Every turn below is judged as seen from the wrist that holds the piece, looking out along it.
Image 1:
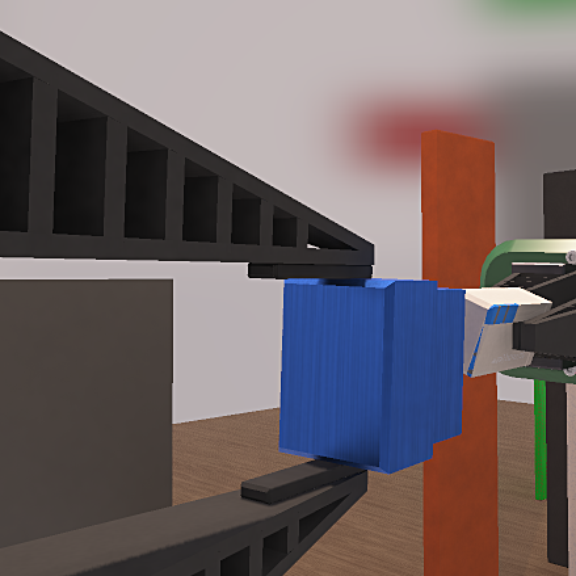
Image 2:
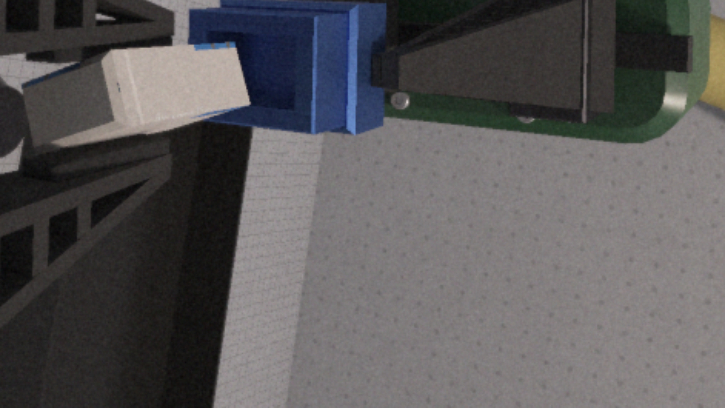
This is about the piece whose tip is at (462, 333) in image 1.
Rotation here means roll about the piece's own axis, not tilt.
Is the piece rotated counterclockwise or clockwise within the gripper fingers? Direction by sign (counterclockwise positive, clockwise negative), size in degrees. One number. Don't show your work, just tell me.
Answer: 19.7
